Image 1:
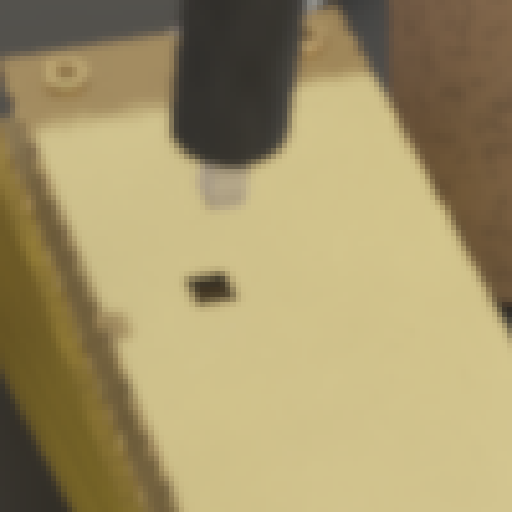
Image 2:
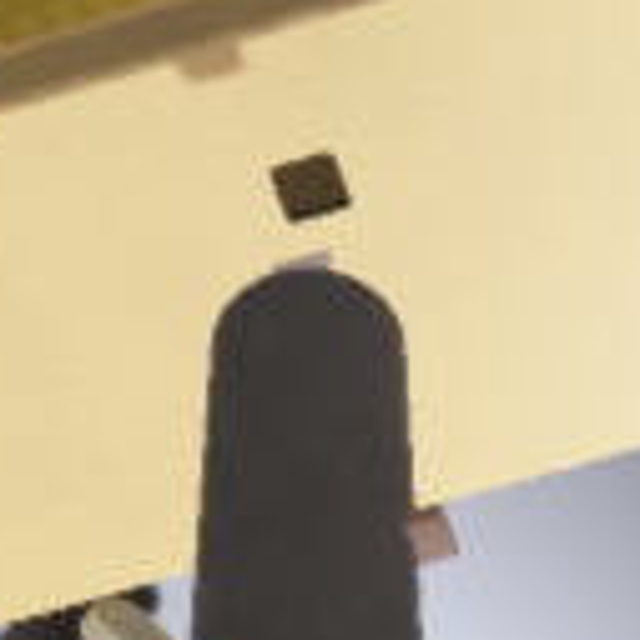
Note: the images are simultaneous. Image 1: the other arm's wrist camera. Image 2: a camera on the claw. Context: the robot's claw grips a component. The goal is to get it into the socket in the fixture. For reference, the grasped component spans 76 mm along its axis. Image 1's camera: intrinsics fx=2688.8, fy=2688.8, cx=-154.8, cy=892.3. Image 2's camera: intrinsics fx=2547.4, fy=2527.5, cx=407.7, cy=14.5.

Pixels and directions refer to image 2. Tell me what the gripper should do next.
It's lined up and straight, so push it straight in.
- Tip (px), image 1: [220, 198]
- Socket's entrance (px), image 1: [211, 288]
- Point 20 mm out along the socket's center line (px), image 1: [230, 116]
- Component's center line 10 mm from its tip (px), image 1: [231, 108]
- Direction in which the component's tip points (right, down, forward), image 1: [0.02, 0.59, 0.81]
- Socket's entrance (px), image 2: [310, 187]
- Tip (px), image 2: [309, 279]
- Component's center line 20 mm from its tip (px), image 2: [307, 487]
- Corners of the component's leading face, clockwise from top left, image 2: [273, 264], [326, 249], [344, 294], [291, 309]
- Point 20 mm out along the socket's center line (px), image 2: [307, 367]
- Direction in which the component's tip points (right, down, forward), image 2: [-0.03, -0.43, 0.90]
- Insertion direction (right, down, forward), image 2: [-0.03, -0.42, 0.91]
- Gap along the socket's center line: 11 mm
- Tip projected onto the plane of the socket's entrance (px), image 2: [310, 187]
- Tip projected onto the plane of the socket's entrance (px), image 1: [210, 288]
